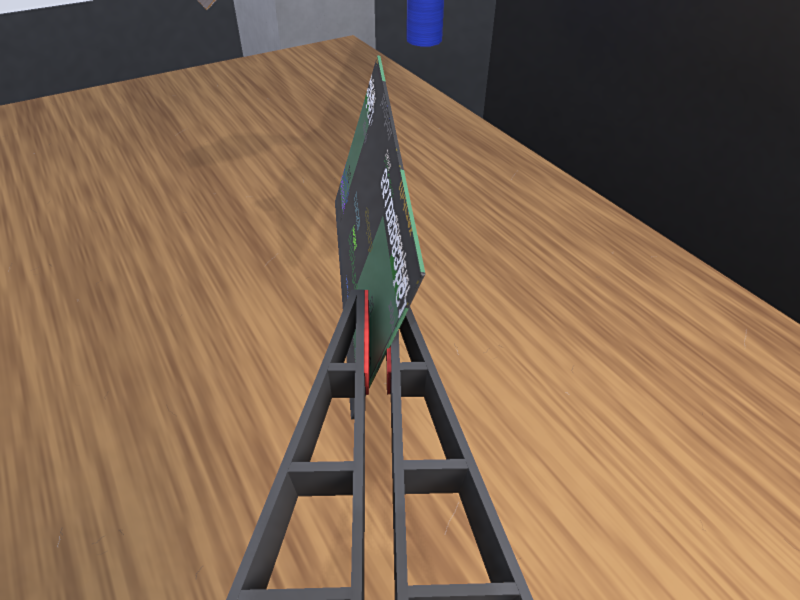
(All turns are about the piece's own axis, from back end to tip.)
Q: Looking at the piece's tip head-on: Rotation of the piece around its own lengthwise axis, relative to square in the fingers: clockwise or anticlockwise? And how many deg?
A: anticlockwise, 16.3°

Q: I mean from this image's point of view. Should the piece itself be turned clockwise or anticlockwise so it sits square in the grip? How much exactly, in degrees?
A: anticlockwise, 16.3°
